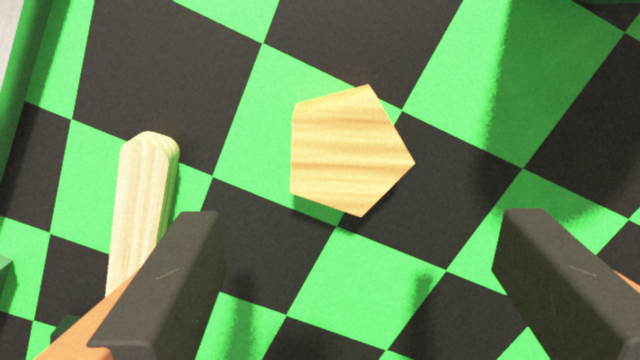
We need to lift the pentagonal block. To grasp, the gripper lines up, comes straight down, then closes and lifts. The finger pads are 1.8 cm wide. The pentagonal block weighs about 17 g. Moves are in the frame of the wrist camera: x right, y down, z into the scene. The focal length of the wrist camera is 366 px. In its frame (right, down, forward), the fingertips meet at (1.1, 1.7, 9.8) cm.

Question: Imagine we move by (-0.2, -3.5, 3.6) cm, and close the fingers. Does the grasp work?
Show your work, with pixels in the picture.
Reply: Open fingertips: (244, 130) and (444, 128)
Their height above the table: 1.2 cm
Way in: clear.
The fingers overlap it by 0.9 cm from their tips.
Width at the pads: 4.2 cm
Once gripped, the pads press on it about 20° from head-on.
Weight: about 17 g
Center of mass: (345, 149), 0.8 cm horizontally from the middle of where it's gripped
The pads can hold that.
Answer: Yes

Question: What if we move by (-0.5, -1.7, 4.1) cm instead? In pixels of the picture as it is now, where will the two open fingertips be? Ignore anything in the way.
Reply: (240, 180) and (431, 179)

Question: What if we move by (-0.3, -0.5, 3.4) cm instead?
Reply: (239, 213) and (441, 211)

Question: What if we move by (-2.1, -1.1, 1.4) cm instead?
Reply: (168, 198) and (406, 196)
